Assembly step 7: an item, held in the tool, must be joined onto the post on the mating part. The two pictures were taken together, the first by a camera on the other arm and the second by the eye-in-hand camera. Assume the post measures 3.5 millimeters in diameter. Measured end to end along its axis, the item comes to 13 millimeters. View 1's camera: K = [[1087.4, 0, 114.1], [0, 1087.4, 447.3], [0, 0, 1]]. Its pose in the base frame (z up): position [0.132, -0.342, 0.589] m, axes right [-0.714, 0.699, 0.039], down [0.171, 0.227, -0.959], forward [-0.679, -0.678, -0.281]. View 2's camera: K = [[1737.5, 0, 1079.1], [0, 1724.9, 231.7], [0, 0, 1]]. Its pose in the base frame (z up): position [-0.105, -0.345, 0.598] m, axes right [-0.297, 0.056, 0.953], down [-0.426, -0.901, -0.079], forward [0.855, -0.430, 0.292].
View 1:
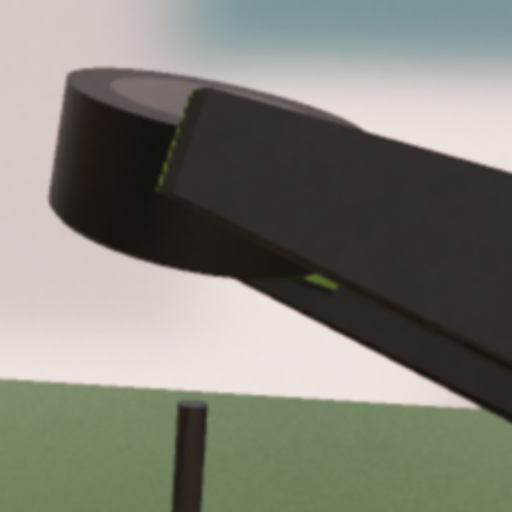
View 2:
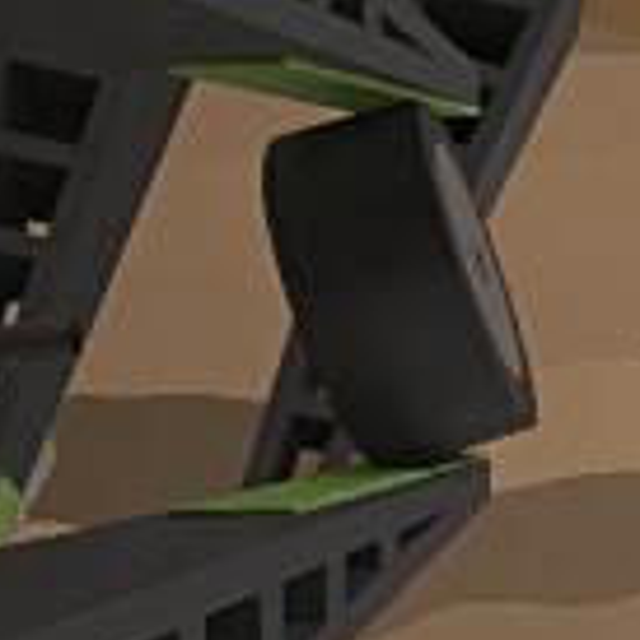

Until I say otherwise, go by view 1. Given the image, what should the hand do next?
Tilt the item's rear end 9° to the left and 11° away from the viewer, pivoting on its leading end. Shift the item 1.3 mm to the right and 1.3 mm away from the viewer. Then slide it straight on.
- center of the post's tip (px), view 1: (192, 403)
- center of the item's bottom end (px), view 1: (191, 229)
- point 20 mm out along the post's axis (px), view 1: (203, 223)
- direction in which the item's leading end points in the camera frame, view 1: [-0.18, 0.87, 0.46]
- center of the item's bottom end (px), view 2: (329, 308)
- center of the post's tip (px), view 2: (76, 339)
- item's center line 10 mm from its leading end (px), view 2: (443, 273)
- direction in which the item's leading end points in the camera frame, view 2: [-0.93, 0.31, -0.21]
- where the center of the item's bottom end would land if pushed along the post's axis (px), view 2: (81, 329)
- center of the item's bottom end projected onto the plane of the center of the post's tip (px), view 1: (181, 405)
